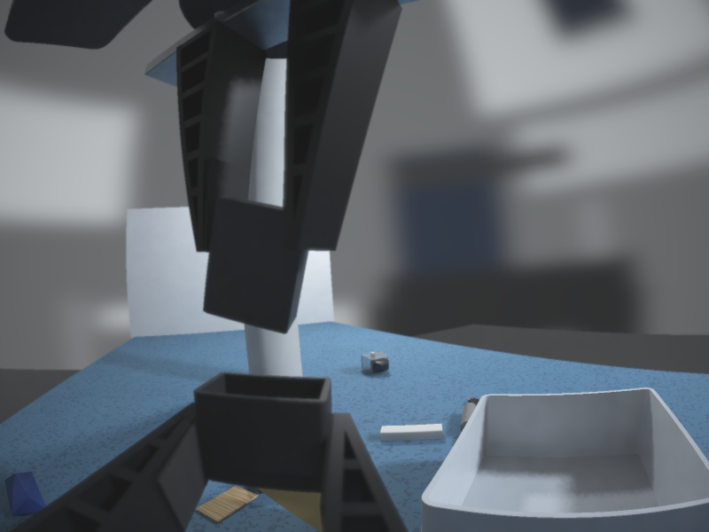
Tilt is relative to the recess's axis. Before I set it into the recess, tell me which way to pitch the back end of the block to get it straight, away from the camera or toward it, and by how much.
Away from the camera by 17°
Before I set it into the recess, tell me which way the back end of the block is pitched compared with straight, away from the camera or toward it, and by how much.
Toward the camera by 17°
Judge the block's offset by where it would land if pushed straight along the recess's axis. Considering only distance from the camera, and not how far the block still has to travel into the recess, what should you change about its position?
Move it closer to the camera
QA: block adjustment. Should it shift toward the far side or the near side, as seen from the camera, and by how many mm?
Near side, 22.6 mm
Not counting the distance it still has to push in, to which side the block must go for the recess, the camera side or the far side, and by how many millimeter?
To the camera side, 22.6 mm.
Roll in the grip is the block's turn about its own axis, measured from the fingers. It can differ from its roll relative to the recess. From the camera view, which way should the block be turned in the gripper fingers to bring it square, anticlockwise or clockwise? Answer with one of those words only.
clockwise
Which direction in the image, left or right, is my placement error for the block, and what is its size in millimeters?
Left, 3.3 mm
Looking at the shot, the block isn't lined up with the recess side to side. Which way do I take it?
Right
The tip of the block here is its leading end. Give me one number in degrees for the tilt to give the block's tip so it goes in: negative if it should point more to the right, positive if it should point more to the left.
-8°
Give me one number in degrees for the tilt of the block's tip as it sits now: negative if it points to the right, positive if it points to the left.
+8°
